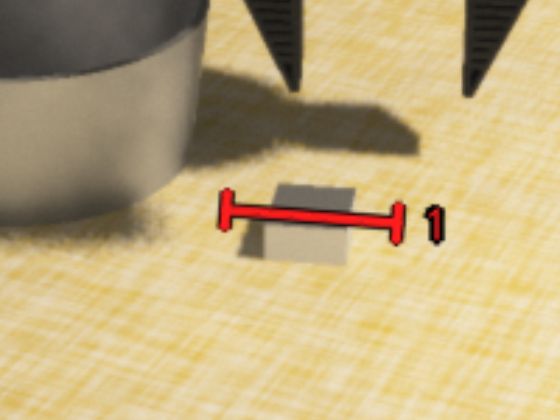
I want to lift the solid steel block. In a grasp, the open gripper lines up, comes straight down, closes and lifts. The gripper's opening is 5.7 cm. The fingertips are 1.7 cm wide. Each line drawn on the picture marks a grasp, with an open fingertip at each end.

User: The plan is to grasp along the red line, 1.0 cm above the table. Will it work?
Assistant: Yes
